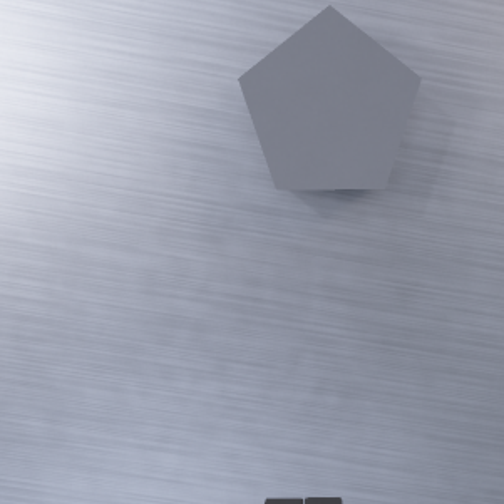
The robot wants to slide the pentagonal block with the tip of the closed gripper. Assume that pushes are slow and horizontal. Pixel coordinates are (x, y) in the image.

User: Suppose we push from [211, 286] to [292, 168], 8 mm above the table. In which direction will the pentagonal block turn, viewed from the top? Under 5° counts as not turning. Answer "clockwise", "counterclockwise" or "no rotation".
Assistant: no rotation
